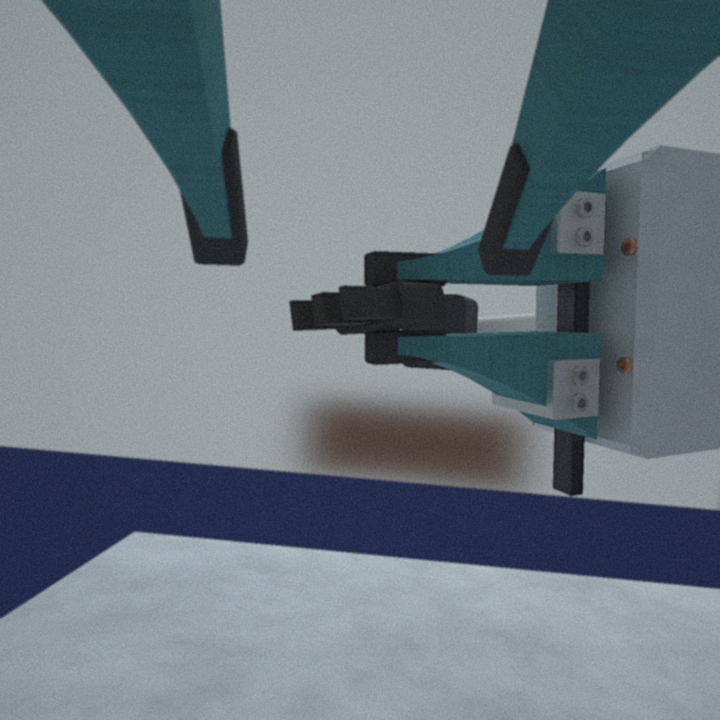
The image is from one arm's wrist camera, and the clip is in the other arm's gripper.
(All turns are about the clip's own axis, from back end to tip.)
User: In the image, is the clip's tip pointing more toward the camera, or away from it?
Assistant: toward
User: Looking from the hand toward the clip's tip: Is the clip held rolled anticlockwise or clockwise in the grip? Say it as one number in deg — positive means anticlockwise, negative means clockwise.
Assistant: -9
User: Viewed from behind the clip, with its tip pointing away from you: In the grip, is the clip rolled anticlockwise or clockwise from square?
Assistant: clockwise
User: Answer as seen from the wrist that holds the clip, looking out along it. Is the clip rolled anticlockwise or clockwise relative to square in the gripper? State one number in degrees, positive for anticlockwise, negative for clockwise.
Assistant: -9
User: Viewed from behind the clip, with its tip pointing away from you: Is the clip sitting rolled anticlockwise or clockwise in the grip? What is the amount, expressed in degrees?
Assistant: clockwise, 9 degrees
